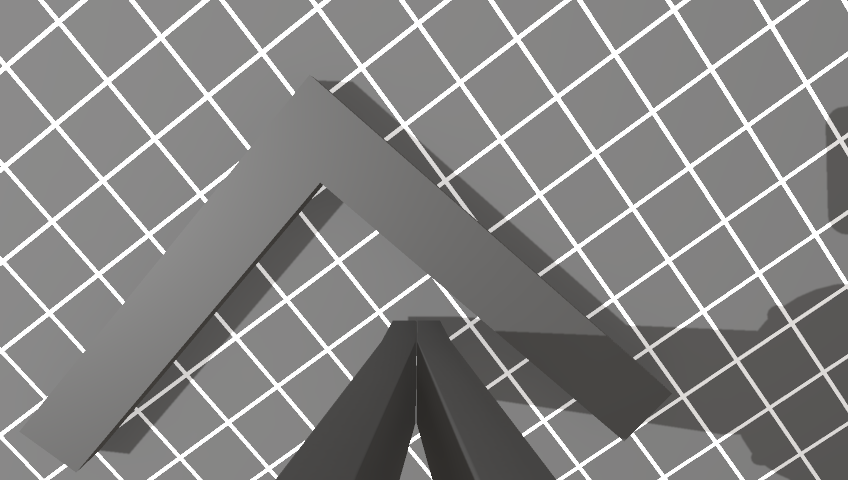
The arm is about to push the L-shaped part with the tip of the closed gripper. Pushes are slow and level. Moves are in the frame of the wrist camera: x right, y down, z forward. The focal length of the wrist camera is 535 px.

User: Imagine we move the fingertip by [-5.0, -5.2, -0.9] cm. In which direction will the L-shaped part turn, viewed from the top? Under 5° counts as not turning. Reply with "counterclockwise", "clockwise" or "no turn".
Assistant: no turn
